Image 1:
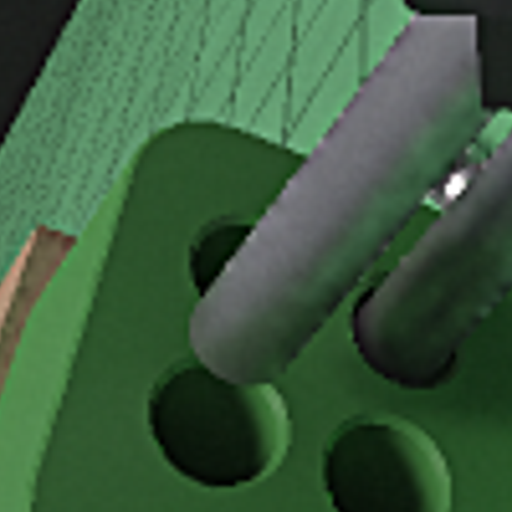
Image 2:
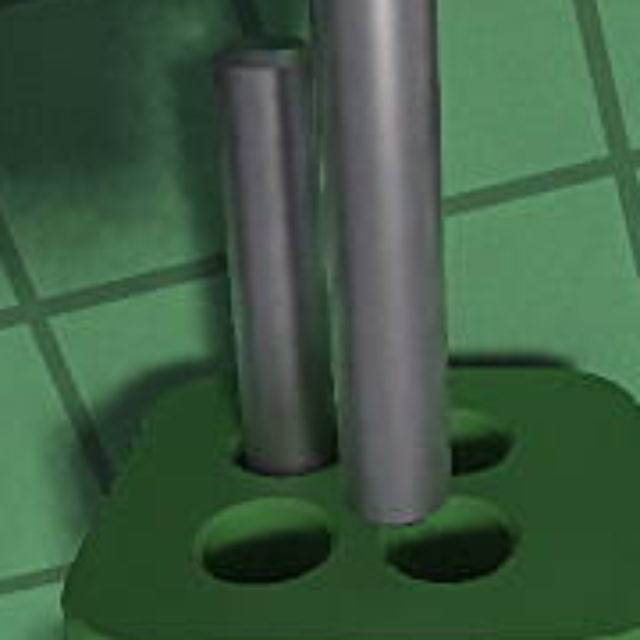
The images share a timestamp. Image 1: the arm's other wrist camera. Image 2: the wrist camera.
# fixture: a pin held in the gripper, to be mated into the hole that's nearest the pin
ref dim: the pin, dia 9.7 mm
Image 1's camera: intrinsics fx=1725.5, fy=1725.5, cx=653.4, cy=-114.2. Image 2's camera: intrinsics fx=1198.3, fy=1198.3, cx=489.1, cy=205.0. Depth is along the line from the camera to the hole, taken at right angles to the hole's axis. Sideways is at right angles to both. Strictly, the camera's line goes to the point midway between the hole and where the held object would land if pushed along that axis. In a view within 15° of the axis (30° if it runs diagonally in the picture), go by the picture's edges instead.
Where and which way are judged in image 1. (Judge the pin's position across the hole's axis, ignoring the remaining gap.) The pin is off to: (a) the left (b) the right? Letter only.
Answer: a

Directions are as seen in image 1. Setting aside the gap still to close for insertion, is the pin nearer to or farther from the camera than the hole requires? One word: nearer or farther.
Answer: farther

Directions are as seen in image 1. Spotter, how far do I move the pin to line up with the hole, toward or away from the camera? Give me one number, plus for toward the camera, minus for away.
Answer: +3.6 mm
